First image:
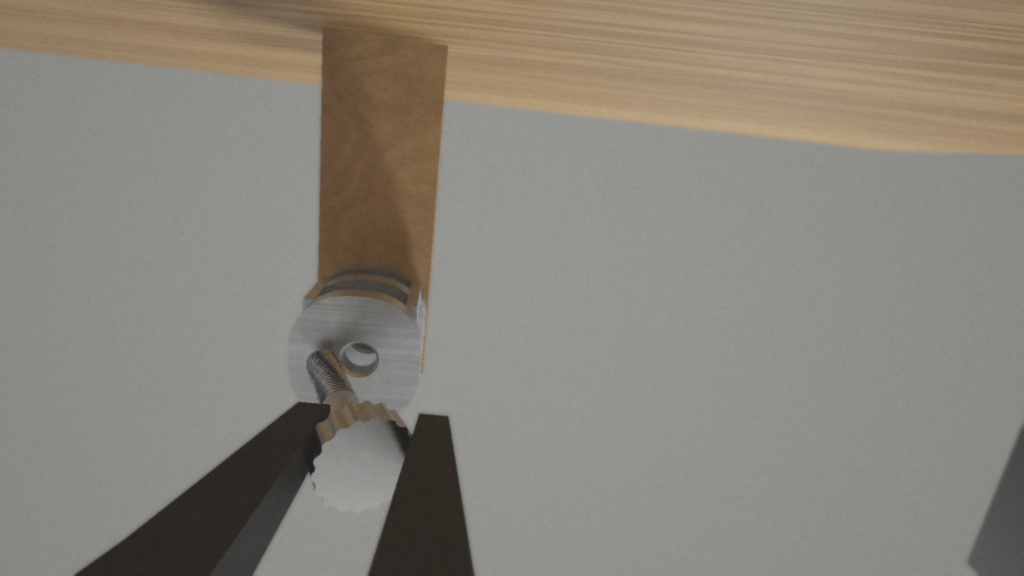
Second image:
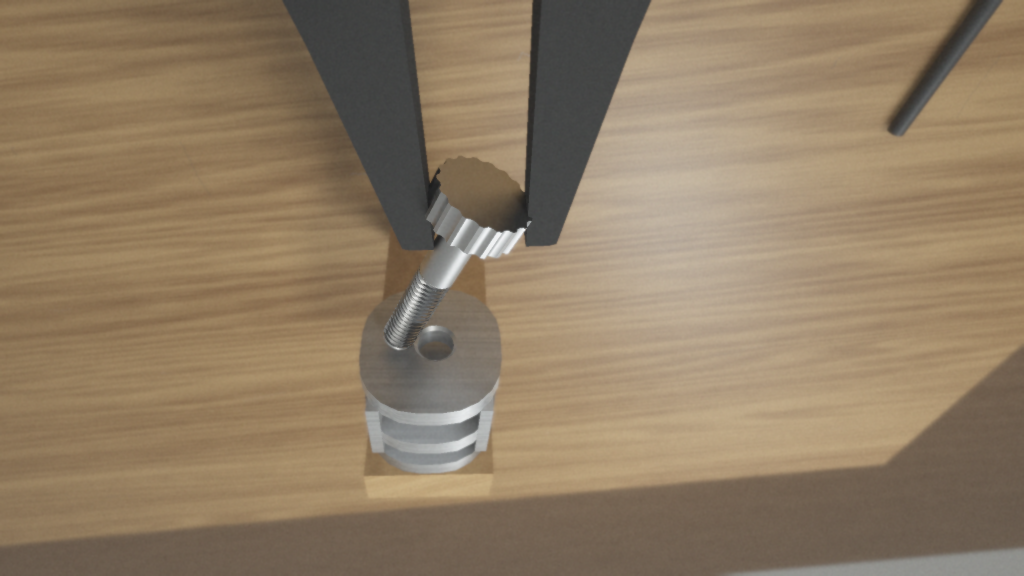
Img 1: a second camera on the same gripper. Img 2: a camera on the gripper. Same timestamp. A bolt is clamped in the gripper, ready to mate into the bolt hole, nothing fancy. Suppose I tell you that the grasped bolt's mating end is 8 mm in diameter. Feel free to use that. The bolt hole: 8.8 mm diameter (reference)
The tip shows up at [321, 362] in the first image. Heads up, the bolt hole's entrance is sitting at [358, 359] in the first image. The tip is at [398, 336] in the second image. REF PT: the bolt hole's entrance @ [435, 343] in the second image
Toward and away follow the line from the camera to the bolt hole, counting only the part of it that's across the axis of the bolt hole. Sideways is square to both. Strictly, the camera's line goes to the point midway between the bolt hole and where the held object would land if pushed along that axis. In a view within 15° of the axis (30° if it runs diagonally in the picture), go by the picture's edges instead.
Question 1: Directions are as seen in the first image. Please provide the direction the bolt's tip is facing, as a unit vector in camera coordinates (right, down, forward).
[-0.46, -0.27, 0.84]
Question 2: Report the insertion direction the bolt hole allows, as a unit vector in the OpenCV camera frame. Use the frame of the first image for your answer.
[-0.11, -0.28, 0.95]
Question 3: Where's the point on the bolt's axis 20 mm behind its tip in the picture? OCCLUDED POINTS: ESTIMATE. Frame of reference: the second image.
[429, 286]
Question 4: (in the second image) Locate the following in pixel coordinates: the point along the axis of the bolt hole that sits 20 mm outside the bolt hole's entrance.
[436, 290]
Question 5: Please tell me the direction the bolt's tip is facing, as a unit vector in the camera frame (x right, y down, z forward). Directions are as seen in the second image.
[-0.47, 0.60, 0.65]
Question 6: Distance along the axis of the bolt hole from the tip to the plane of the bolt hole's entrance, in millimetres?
2.9 mm
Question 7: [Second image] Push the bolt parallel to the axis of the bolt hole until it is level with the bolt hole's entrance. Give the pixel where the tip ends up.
[398, 343]
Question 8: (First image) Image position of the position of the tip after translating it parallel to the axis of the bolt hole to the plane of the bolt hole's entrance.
[323, 358]
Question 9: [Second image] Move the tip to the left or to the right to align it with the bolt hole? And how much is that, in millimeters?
Right, 8.8 mm
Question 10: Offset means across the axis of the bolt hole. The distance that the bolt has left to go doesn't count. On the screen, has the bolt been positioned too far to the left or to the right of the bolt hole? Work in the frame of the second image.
It has been positioned too far to the left.
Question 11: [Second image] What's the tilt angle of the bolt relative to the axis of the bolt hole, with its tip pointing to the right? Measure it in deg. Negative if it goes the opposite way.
-21.3
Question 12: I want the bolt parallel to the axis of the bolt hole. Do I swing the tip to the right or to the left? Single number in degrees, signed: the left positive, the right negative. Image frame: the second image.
-21.3
